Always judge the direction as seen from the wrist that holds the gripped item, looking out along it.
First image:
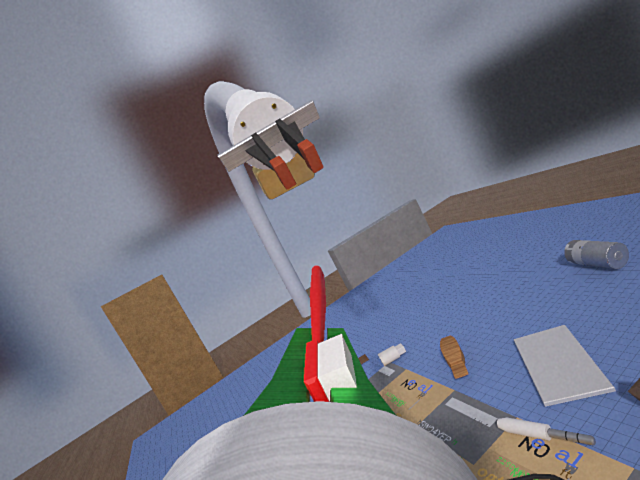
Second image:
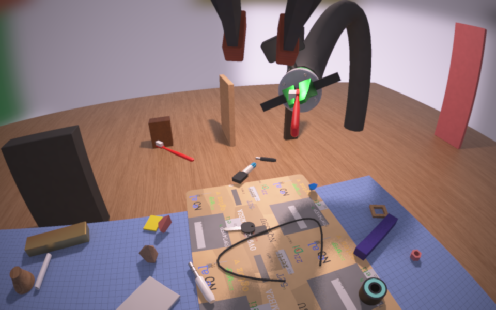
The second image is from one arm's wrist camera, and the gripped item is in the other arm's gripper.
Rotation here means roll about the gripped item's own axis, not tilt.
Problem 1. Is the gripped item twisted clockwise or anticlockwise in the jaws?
anticlockwise
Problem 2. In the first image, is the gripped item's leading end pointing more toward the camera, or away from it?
away
